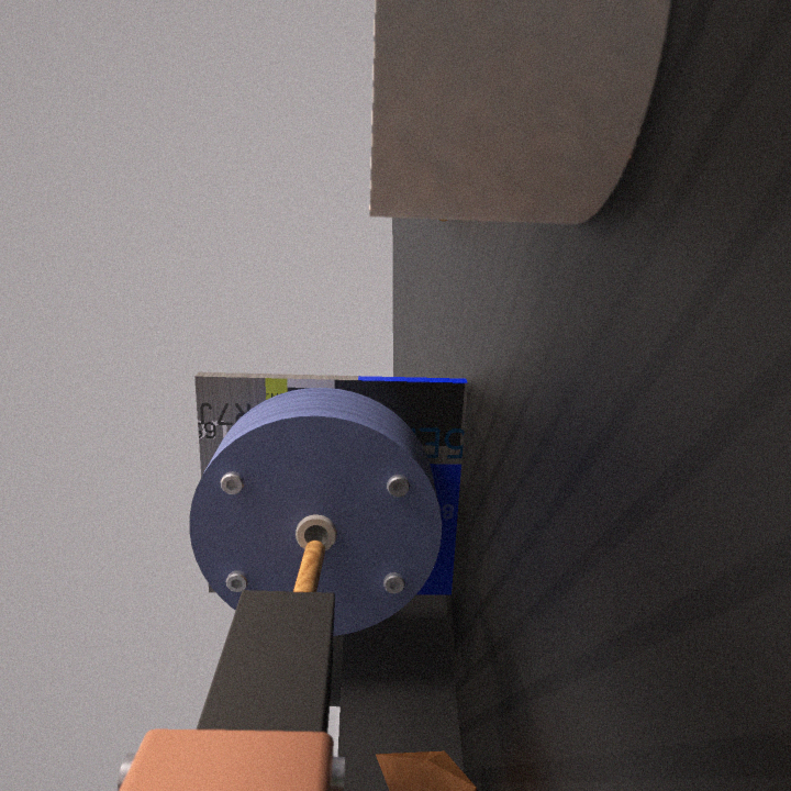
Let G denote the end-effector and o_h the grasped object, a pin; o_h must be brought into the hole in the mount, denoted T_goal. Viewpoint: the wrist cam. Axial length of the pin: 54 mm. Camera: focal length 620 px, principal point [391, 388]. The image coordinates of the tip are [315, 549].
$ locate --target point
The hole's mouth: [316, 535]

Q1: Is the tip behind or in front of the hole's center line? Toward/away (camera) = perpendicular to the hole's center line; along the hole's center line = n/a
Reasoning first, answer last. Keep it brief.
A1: Tip at [315, 549], hole at [316, 535]
Gap along the axis ≈ 0.3 mm
Pushed straight in, it lands at [315, 548]
Its miss has a component of 13.2 px away from the viewer
Scale that way ≈ 3.22 px/mm
Offset = 13.2 / 3.22 = 4.1 mm
Answer: Behind
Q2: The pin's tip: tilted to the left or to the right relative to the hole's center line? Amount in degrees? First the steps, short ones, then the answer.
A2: Tip at [315, 549]
10 mm back along its center line: [310, 570]
If it were straight, that would be at [312, 571]
The difference has a component of 2.0 px to the left
At about 3.91 px/mm, that's 2.0 / 3.91 = 0.5 mm
Its rear end leans asin(0.5 / 10) = 3° that way, so its tip points to the right
Answer: Right, 3°
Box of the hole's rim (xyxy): [304, 525, 328, 546]
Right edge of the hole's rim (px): [328, 537]
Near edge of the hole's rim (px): [317, 525]
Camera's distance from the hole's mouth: 17.3 cm
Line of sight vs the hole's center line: 32°
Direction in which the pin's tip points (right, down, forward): [0.01, -0.28, 0.96]
